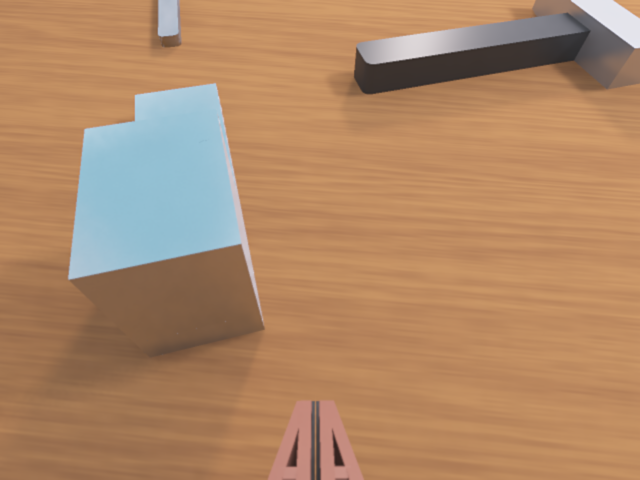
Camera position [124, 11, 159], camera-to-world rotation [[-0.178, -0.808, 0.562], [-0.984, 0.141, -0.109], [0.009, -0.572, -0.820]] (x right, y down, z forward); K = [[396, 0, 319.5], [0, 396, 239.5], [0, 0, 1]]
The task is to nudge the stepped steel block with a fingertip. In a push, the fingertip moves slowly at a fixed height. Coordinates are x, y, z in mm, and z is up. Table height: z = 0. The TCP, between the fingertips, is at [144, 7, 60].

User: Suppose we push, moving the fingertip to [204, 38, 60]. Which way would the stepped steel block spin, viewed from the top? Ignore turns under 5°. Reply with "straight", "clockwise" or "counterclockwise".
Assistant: straight

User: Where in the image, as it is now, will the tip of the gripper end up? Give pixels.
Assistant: [185, 228]

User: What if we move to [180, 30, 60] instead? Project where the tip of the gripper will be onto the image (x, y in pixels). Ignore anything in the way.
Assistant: [213, 290]

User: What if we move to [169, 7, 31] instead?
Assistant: [302, 352]
